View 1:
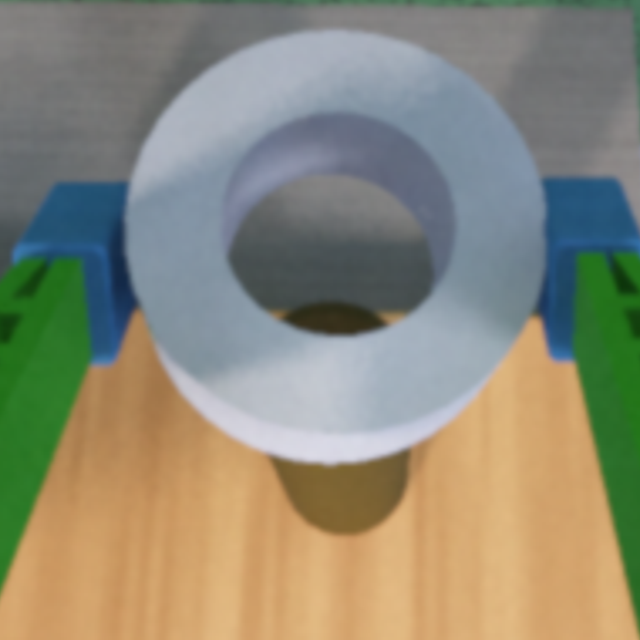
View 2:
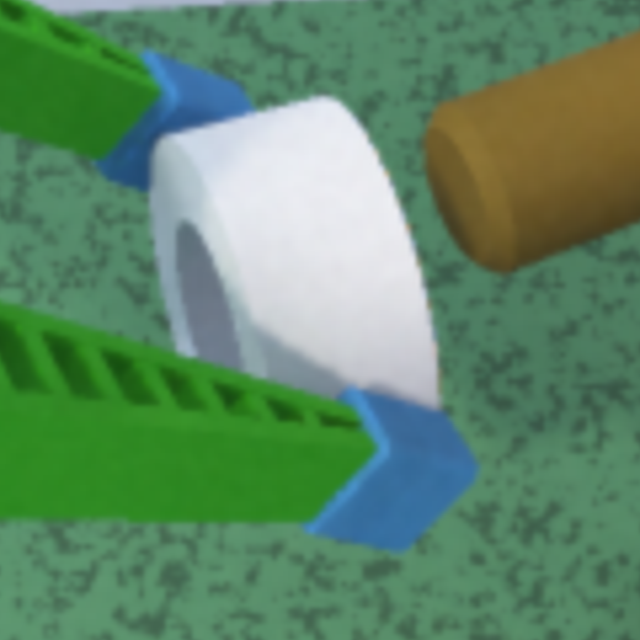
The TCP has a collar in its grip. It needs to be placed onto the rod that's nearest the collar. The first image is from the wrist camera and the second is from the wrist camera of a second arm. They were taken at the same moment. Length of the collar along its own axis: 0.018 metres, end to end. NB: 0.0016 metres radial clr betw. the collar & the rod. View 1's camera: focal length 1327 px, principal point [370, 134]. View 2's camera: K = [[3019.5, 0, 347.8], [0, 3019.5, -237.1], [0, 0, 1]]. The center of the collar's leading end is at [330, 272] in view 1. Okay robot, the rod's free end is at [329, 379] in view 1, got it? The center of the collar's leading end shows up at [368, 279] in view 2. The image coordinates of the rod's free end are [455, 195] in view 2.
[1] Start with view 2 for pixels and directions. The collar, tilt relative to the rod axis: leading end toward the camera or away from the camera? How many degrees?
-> toward, 1°
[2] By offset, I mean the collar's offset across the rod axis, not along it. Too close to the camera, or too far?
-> Too far.
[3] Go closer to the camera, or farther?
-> Closer.
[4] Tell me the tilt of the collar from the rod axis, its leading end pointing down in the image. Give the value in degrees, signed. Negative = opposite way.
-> 5
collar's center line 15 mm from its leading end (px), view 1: [337, 231]
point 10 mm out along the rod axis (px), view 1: [325, 357]
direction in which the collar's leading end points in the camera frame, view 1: [-0.07, 0.37, 0.93]
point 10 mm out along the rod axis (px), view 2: [372, 227]
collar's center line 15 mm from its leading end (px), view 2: [238, 315]
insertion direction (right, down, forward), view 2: [0.90, -0.29, 0.33]
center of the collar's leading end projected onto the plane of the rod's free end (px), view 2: [450, 247]
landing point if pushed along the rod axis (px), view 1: [334, 299]
